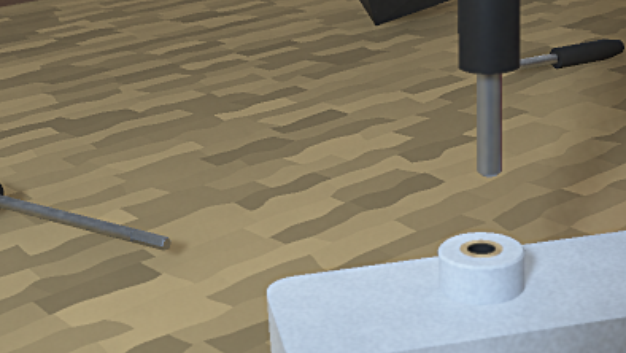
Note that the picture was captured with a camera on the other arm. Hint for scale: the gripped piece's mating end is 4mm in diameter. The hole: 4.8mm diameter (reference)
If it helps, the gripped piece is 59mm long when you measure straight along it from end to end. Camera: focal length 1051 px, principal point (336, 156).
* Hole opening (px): (481, 248)
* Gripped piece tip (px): (489, 174)
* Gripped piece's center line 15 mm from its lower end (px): (489, 84)
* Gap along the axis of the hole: 0.0133 m
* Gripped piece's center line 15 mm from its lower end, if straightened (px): (489, 84)
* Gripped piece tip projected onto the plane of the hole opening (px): (489, 249)
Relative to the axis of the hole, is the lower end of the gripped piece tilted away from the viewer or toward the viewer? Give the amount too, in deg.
0°
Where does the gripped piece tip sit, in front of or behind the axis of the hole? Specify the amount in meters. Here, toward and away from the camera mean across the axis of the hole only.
In front, 0.0001 m
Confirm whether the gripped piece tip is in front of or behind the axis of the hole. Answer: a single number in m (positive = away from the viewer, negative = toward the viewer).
-0.0001
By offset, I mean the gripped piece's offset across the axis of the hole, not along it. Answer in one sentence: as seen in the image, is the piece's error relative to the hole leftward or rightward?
Its error is rightward.
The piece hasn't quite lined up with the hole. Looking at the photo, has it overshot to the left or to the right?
It has overshot to the right.
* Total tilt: 0°
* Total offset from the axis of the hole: 0.0014 m
